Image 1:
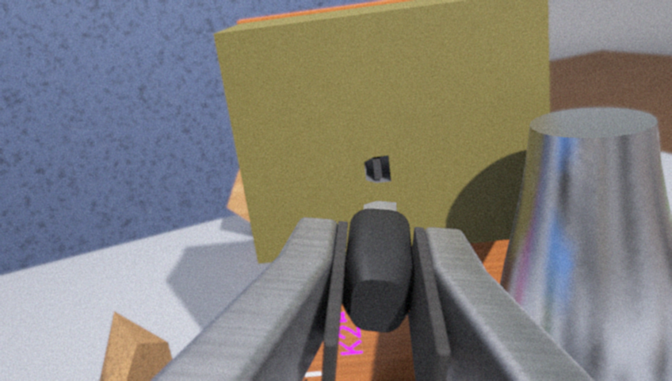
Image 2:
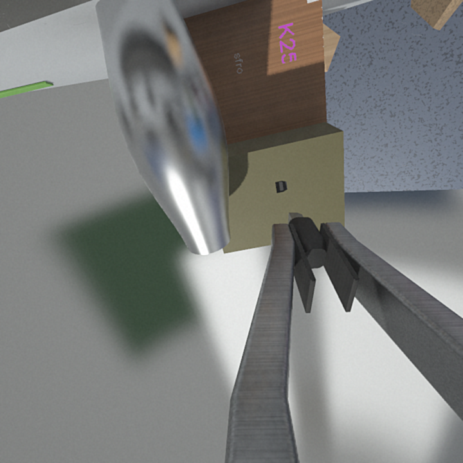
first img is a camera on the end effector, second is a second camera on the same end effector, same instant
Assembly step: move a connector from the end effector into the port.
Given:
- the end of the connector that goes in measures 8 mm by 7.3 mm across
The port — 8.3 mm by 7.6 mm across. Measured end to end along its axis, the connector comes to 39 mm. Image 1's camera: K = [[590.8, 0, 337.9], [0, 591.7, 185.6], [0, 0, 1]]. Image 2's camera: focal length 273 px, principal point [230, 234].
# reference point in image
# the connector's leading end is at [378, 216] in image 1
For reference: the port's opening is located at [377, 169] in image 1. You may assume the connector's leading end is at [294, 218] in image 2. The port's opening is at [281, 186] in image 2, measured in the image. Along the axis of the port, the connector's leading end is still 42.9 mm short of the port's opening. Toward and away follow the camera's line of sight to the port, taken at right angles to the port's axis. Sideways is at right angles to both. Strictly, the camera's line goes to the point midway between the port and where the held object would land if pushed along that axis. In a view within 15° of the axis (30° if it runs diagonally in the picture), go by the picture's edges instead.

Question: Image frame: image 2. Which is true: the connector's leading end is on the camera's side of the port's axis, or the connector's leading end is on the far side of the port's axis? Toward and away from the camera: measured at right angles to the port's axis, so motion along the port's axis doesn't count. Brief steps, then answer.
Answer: Image 2: leading end at [294, 218], port at [281, 186]
Image 1: leading end at [378, 216], port at [377, 169]
Let g be the gap along the axis, d the offset away from image 2's camera, and s the offset to the right in image 2
s ≈ -0.6 mm
In image 2 it looks 19.1 mm out along the axis: 0.39 g + 0.92 d = 19.1
In image 1 it looks 10.9 mm out along the axis: 0.31 g - 0.9 d + 0.3 s = 10.9
Solving: g = 43.0 mm, d = 2.5 mm
Answer: Far side
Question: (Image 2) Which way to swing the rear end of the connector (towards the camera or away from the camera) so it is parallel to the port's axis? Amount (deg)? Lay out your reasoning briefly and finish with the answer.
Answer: Leading end at [294, 218]
30 mm back along its center line: [309, 248]
If it were straight, that would be at [308, 249]
The difference has a component of 0.3 px towards the camera
At about 1.78 px/mm, that's 0.3 / 1.78 = 0.2 mm
Its rear end leans asin(0.2 / 30) = 0° that way
Answer: 0°
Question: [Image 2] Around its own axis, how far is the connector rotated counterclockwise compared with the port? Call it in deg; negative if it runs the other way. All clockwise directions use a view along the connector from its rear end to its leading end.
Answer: -11
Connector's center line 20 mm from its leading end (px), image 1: [378, 256]
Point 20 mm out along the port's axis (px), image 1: [378, 192]
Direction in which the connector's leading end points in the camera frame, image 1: [0.07, -0.35, 0.93]
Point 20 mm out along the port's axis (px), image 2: [286, 198]
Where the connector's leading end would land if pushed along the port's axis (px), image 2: [281, 190]
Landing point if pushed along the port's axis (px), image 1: [376, 161]
